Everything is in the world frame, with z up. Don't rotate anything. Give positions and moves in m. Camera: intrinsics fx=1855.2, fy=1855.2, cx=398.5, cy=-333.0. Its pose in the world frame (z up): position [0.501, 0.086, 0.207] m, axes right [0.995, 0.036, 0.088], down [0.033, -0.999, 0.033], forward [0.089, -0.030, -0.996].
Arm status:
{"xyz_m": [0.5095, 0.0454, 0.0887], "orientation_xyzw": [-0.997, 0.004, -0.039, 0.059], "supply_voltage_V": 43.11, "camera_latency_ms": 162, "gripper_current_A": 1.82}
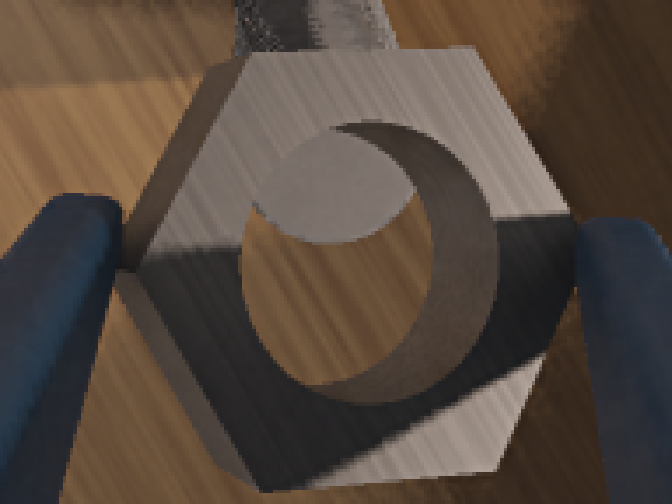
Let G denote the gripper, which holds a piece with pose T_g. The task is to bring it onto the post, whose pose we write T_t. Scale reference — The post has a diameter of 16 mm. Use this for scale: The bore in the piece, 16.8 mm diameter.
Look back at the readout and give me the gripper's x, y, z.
[0.5095, 0.0454, 0.0887]
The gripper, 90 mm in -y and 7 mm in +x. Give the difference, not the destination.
[0.0070, -0.0900, 0.0000]
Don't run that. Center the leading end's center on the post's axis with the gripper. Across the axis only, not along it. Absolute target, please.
[0.5115, 0.0464, 0.0887]
